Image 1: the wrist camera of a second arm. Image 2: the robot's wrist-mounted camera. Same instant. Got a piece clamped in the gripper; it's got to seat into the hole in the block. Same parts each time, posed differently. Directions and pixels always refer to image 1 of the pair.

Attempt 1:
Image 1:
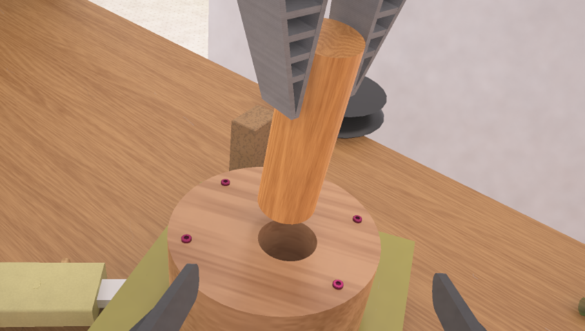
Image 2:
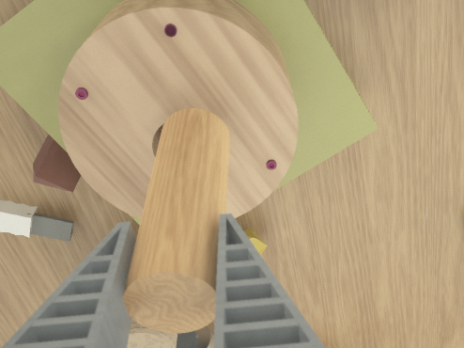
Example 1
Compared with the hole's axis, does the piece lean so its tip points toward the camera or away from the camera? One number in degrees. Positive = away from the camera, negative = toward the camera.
7
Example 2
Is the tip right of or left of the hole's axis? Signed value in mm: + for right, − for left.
-3
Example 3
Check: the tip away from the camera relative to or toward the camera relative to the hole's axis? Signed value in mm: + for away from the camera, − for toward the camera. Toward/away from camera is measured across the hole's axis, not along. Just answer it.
11

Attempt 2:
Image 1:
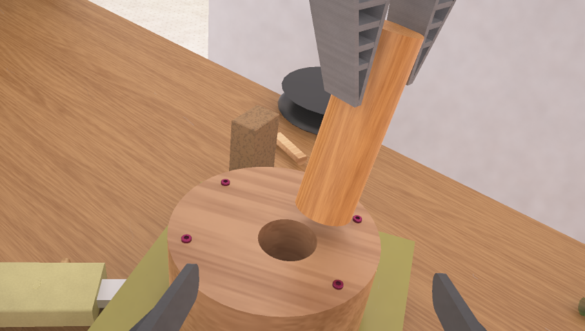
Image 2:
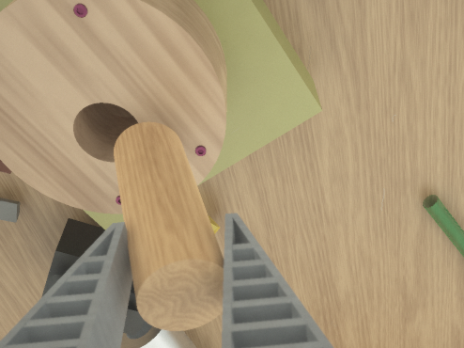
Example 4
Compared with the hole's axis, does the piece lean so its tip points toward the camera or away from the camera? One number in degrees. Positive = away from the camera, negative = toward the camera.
-10
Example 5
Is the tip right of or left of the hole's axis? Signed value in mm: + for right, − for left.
13
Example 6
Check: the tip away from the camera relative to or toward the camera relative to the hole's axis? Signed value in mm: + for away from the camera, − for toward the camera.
11

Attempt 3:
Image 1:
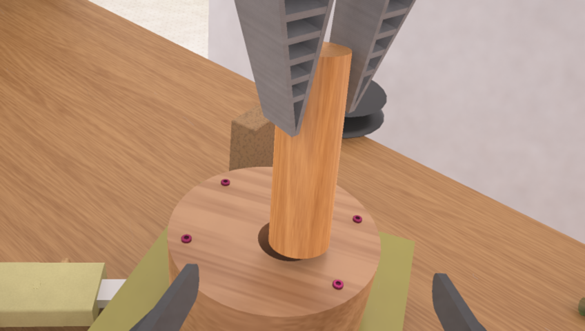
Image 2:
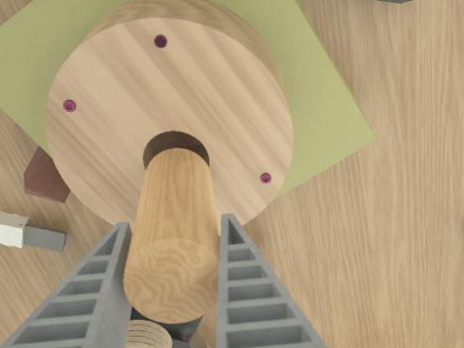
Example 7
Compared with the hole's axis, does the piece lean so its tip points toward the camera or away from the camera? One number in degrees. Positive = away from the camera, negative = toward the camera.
-10
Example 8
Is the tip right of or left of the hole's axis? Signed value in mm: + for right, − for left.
5
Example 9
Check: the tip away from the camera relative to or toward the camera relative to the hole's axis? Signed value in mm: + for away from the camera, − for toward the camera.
-4

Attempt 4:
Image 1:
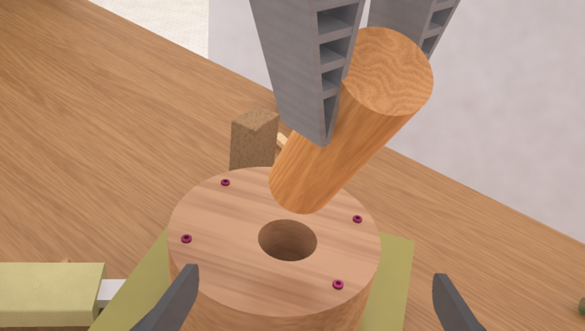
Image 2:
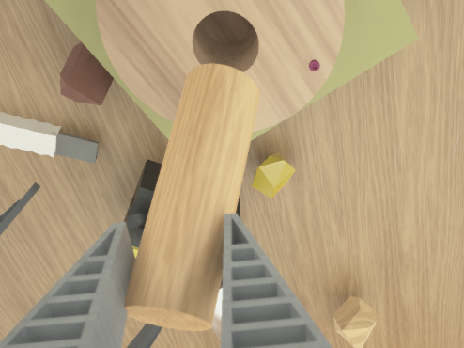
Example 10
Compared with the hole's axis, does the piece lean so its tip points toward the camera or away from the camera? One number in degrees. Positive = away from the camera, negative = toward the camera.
30
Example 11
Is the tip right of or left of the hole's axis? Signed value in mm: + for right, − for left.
2
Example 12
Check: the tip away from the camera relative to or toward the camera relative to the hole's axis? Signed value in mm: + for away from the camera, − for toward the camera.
-3

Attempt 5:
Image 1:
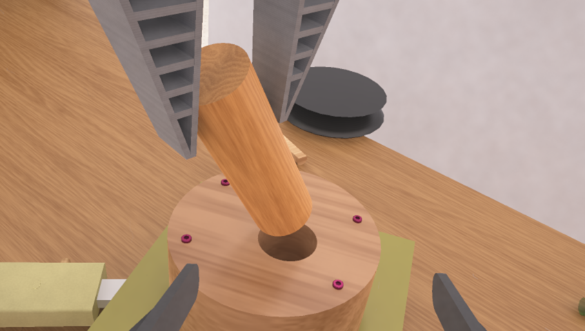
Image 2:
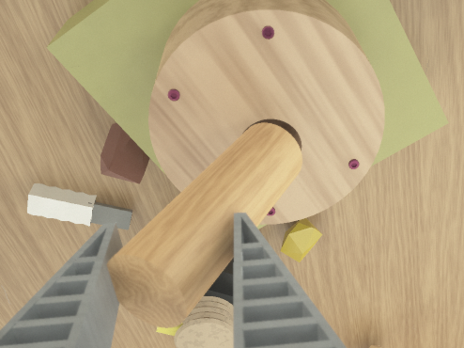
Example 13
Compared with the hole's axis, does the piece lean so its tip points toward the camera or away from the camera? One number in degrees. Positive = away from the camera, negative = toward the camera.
21
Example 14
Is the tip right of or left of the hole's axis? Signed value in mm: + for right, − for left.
-4
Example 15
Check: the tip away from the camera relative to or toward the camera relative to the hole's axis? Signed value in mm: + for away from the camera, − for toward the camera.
3
